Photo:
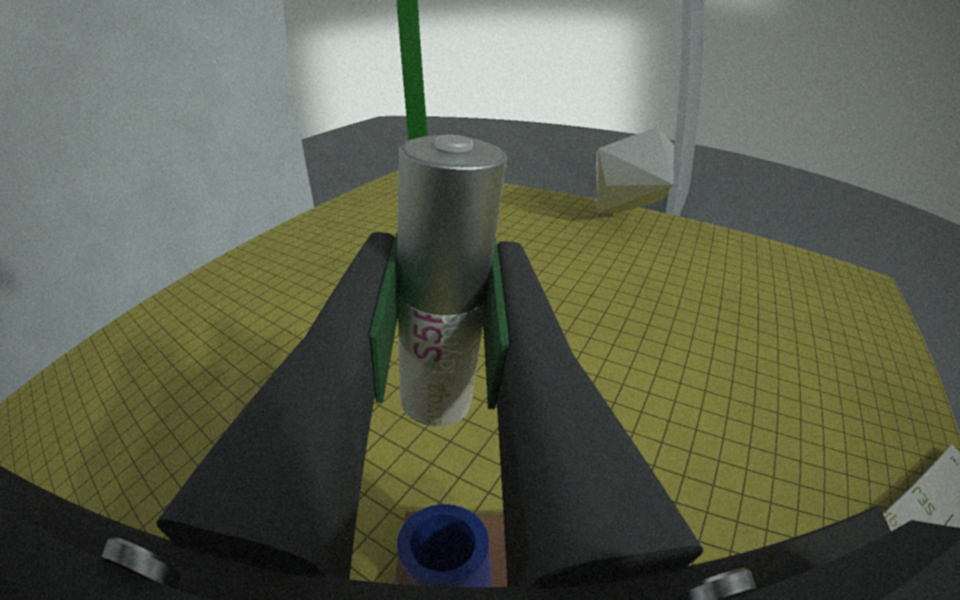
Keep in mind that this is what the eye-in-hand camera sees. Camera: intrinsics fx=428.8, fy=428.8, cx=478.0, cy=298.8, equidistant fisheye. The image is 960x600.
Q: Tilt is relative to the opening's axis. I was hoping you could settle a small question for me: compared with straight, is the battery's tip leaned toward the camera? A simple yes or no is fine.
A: No
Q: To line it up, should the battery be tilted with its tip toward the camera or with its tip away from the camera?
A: Tilt it 5° with its tip toward the camera.
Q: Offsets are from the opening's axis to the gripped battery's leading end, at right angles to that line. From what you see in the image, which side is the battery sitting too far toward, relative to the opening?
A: The right
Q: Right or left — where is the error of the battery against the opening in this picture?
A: Right
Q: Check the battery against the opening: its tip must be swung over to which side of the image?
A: Right
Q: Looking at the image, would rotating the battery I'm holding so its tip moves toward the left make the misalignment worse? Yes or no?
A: Yes
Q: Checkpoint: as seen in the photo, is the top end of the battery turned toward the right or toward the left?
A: right
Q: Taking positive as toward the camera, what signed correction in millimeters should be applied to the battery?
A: +14.7 mm
